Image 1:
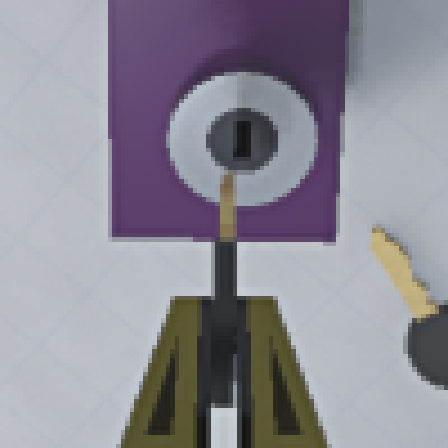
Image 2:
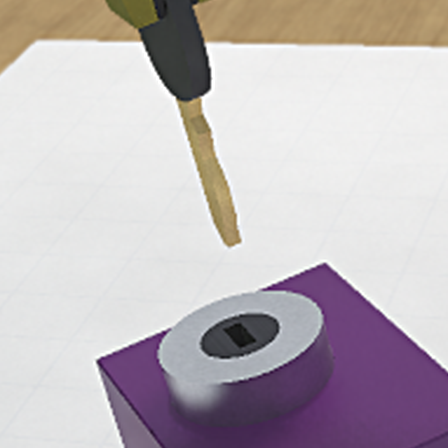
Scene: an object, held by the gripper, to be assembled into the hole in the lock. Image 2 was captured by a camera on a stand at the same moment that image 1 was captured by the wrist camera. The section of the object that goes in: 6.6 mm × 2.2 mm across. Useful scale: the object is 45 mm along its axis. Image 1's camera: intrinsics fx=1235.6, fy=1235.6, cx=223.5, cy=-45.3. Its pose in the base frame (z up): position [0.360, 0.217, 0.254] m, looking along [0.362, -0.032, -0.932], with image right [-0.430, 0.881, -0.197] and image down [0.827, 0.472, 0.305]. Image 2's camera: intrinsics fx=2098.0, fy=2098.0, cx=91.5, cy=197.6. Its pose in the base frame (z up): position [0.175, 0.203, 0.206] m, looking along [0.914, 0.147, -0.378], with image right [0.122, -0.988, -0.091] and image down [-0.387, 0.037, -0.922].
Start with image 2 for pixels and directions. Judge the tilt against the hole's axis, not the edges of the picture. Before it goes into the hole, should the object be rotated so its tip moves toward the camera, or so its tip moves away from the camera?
It should be rotated so its tip moves away from the camera.

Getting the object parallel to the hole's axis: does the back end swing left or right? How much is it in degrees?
1° right

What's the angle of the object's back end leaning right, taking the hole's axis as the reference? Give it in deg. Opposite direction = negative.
-1

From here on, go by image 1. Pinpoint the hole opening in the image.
(242, 140)

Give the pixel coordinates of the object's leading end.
(228, 176)

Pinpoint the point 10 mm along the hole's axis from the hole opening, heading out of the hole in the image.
(243, 168)

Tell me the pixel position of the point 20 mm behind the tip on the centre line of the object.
(226, 254)

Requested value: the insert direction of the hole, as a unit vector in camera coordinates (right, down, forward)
[0.00, -0.32, 0.95]

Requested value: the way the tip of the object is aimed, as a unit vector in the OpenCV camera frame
[0.02, -0.41, 0.91]

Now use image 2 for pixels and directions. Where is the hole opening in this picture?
(239, 335)

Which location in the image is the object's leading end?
(233, 243)

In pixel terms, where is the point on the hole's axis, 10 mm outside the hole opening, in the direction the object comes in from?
(223, 280)

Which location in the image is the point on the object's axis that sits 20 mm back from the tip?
(196, 121)

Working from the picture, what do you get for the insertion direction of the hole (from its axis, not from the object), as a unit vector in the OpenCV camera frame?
[0.28, 0.86, 0.42]

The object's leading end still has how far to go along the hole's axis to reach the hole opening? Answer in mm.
16.0 mm

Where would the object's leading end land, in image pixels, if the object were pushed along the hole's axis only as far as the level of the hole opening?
(259, 333)

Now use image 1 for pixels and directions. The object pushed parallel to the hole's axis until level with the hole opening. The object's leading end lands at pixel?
(227, 132)

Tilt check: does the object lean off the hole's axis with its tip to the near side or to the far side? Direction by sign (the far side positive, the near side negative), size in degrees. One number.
-6

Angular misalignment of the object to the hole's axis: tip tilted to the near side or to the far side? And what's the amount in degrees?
6° to the near side
